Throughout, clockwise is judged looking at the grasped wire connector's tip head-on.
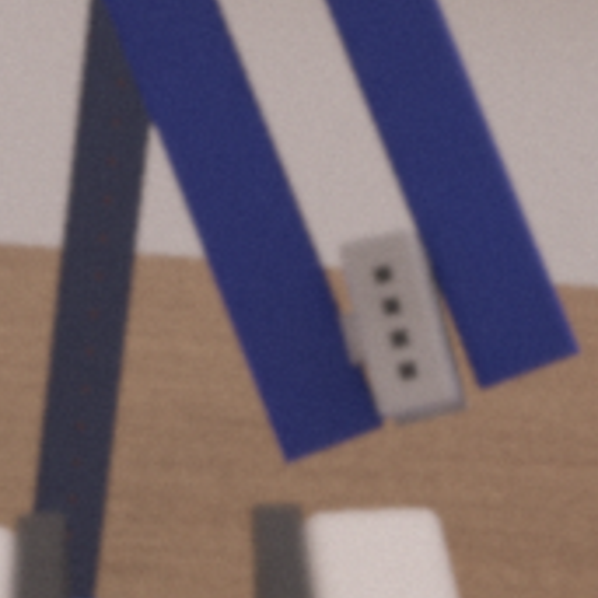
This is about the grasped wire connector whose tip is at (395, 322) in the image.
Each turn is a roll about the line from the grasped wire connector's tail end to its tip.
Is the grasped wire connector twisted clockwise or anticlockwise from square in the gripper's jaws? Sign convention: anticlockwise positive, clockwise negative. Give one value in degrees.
-7
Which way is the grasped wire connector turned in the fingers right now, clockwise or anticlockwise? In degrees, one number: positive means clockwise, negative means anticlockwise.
7
